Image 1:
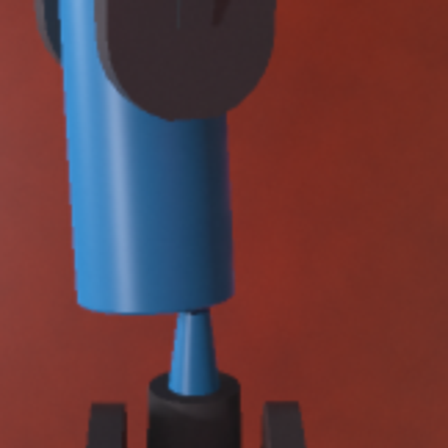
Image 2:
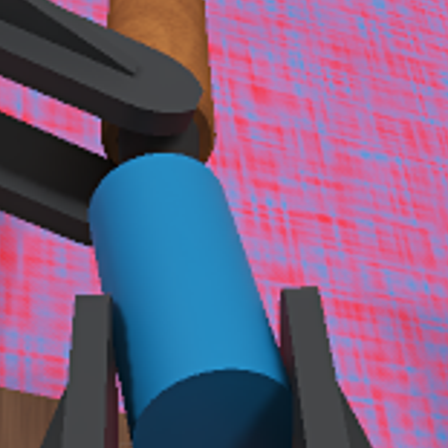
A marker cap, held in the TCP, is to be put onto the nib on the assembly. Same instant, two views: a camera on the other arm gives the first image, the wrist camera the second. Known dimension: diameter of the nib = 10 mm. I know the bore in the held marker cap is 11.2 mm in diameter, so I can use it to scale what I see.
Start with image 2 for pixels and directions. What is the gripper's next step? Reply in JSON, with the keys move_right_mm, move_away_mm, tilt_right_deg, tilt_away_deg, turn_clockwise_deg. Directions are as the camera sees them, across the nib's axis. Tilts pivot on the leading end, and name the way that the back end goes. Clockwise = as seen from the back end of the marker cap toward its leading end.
{"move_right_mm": 0.3, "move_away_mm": 4.0, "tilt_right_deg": -8, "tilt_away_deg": 0, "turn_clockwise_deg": 0}

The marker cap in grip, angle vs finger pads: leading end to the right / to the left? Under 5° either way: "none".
left
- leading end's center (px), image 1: (156, 298)
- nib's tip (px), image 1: (194, 309)
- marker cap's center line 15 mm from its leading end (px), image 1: (147, 141)
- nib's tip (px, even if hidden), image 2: (160, 232)
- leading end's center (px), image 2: (157, 211)
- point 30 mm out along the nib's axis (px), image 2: (163, 416)
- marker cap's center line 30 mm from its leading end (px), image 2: (206, 394)
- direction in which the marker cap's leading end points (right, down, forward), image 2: [-0.16, -0.49, 0.86]
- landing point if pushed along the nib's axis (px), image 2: (157, 202)
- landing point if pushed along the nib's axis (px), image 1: (156, 315)

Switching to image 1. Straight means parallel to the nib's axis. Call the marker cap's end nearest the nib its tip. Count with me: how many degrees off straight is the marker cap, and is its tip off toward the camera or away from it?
8 degrees, toward the camera.

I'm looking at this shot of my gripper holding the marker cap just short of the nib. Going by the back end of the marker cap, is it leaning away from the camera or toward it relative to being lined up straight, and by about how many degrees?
Away from the camera, 8°
